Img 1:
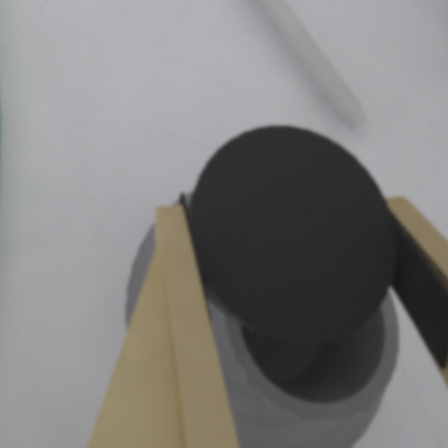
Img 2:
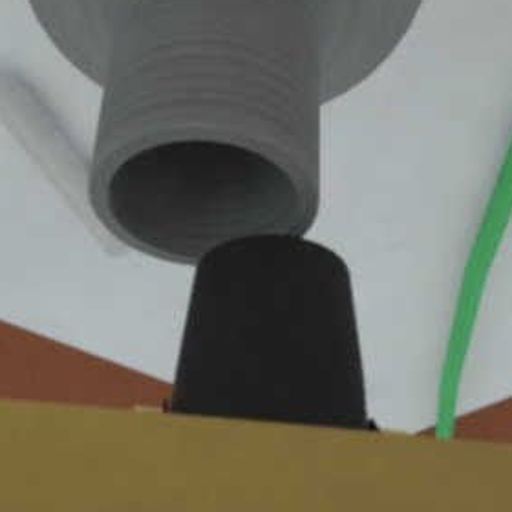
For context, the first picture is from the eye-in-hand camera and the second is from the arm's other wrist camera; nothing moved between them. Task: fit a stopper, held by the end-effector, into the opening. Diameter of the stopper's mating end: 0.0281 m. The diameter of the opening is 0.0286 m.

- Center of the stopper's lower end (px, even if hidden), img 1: (244, 247)
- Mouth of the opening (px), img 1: (310, 316)
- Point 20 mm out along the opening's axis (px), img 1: (346, 318)
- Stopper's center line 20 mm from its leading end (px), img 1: (267, 236)
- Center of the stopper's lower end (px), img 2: (271, 279)
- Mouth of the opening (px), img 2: (203, 204)
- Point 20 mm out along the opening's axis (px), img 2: (194, 320)
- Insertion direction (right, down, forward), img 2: [0.06, -0.86, 0.51]
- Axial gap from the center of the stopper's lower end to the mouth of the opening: 3.8 mm
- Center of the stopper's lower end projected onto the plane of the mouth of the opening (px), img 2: (272, 259)
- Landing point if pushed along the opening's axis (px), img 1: (240, 248)
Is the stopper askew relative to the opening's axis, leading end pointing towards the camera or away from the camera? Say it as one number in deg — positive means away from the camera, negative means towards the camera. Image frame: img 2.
0
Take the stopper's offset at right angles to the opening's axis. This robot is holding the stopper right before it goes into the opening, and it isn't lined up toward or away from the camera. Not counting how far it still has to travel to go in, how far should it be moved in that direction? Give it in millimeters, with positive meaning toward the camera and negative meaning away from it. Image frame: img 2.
+13.6 mm
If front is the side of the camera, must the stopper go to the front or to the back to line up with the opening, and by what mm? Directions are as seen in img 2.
To the front, 13.6 mm.
